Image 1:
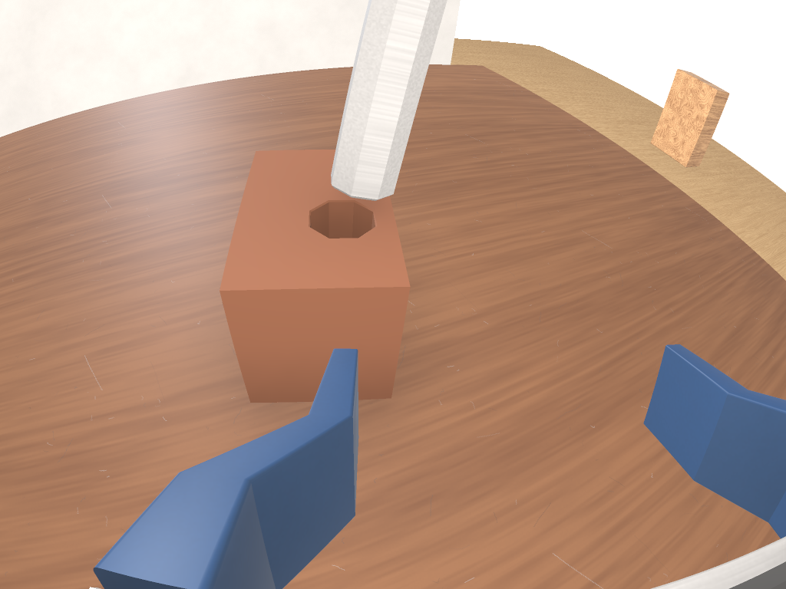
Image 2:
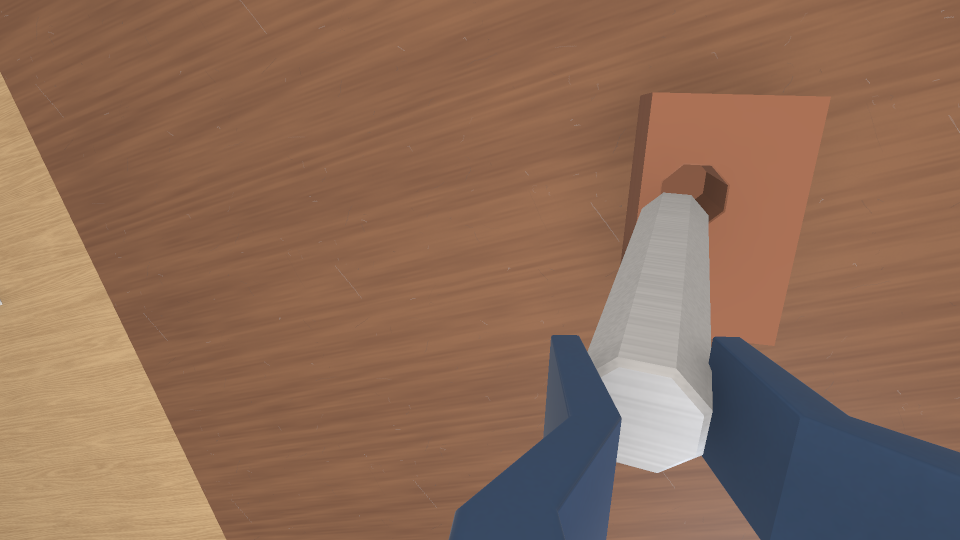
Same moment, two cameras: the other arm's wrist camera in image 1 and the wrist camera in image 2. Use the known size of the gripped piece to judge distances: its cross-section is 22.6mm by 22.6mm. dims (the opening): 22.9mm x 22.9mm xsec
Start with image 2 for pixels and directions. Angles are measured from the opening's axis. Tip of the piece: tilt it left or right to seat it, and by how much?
Left by 9.2°
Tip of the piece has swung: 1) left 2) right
2
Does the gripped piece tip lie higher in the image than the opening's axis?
No
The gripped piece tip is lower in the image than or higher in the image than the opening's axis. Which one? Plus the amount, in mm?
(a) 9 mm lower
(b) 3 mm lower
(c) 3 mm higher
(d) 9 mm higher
a
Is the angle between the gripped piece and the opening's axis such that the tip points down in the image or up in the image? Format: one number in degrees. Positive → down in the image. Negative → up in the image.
-5.5
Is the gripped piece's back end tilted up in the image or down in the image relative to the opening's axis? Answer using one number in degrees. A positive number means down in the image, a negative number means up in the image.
5.5
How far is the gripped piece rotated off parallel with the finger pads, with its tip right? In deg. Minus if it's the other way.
23.8
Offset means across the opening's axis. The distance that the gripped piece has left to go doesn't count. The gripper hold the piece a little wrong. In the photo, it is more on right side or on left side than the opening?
Left side
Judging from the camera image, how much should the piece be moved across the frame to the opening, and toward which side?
7 mm toward the right
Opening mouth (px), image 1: [342, 218]
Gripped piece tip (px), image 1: [361, 186]
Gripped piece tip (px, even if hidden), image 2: [672, 223]
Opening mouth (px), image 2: [693, 196]
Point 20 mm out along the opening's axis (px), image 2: [702, 206]
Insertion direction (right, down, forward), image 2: [0.22, -0.30, 0.93]
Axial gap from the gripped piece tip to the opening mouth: 8 mm
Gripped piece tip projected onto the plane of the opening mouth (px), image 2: [670, 218]
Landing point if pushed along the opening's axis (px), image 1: [360, 204]
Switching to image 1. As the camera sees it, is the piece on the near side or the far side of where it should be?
the far side
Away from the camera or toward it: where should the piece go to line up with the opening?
Toward it
